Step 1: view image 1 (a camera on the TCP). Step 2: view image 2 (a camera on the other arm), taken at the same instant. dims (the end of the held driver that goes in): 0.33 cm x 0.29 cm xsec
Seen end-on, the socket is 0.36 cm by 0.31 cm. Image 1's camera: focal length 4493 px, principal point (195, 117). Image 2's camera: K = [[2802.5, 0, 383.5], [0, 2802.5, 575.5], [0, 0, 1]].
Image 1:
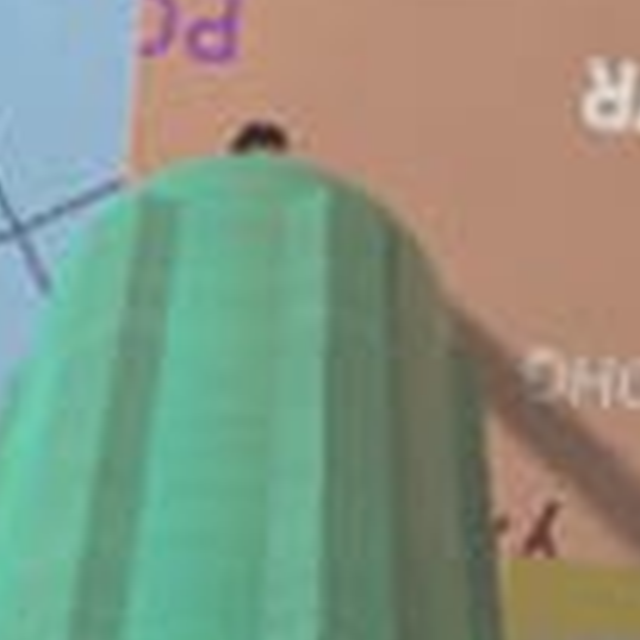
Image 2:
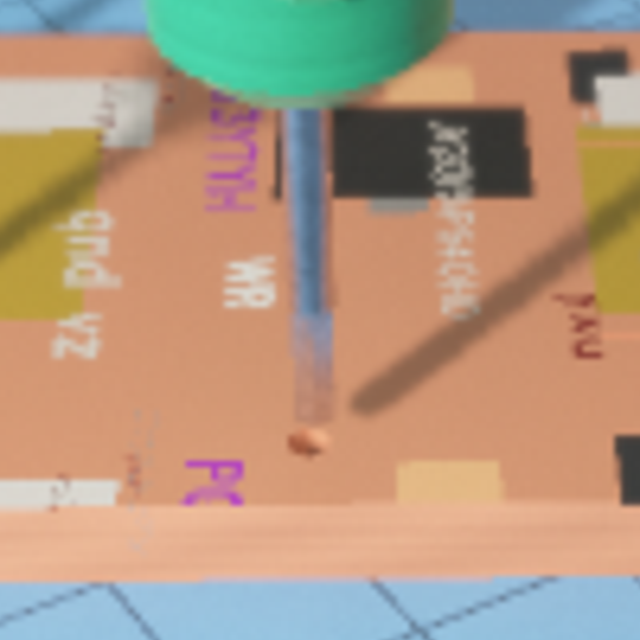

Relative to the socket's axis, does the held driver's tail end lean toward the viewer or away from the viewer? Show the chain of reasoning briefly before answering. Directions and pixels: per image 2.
If it were straight, the held driver would be seen about 54° from end-on
It's seen about 51° from end-on
Its tail end leans 54 - 51 = 3° toward the viewer, so its tip points away from the viewer
Answer: toward
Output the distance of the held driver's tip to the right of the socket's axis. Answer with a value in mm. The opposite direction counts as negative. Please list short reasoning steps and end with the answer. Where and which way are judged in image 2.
Tip at (315, 414), socket at (309, 442)
Gap along the axis ≈ 2.5 mm
Pushed straight in, it lands at (316, 442)
Its miss has a component of 6.9 px to the right
Scale that way ≈ 13.81 px/mm
Offset = 6.9 / 13.81 = 0.5 mm
Answer: 0.5
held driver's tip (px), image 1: (261, 172)
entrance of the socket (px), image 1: (261, 150)
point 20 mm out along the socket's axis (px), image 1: (270, 258)
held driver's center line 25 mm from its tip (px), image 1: (250, 307)
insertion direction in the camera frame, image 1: [-0.01, -0.26, 0.96]
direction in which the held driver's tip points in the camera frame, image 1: [0.03, -0.25, 0.97]
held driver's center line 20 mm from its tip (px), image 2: (306, 182)
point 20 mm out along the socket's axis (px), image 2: (303, 207)
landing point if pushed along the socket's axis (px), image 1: (260, 159)
